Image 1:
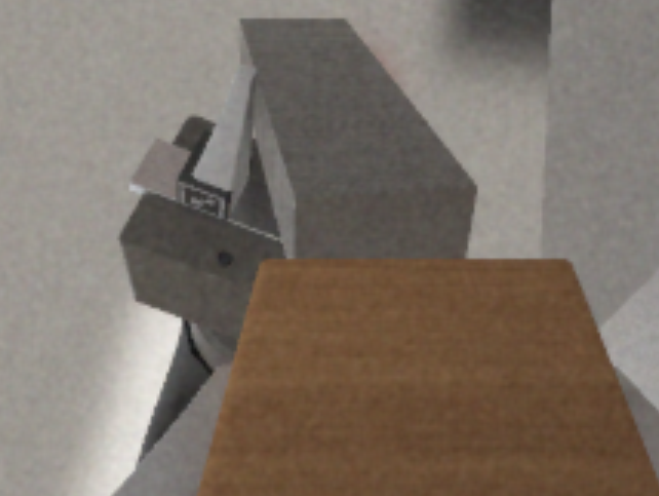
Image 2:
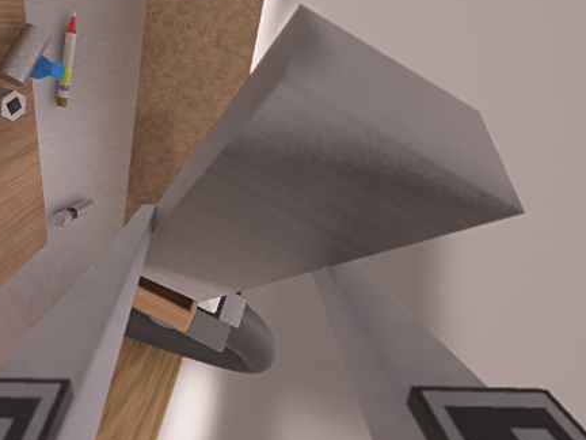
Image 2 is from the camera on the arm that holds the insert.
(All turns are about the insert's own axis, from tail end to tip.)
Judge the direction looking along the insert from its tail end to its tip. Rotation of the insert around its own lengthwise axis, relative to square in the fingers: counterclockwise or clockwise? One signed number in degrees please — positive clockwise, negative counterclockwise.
17.0
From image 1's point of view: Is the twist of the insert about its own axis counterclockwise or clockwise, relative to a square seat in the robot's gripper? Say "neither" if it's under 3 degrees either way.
counterclockwise
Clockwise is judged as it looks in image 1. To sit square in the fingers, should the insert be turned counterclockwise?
no
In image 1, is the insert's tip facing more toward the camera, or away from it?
toward
